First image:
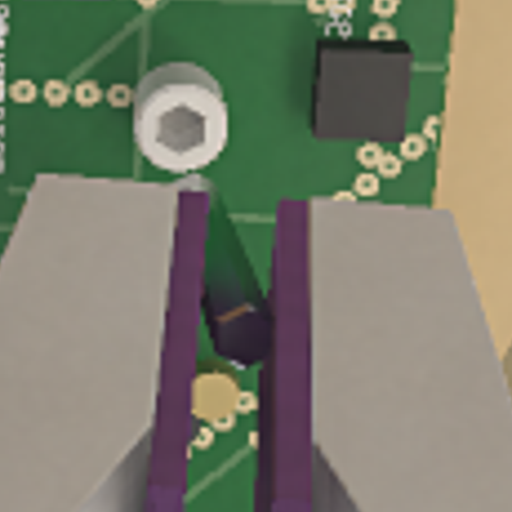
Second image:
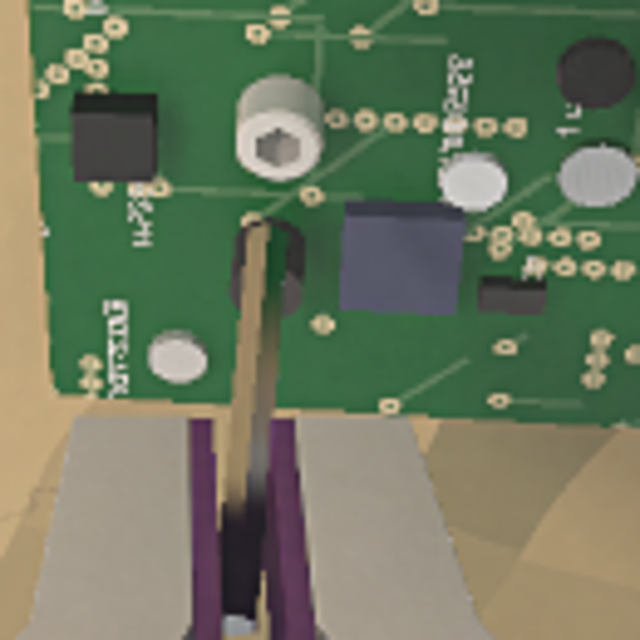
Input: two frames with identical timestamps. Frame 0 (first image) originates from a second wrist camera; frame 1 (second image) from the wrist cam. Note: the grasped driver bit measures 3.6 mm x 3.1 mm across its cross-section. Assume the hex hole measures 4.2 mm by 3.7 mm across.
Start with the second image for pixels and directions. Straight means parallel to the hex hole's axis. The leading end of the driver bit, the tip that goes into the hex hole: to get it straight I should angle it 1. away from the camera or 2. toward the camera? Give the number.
1
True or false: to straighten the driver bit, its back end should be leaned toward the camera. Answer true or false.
true
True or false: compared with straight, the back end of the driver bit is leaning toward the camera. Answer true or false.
false
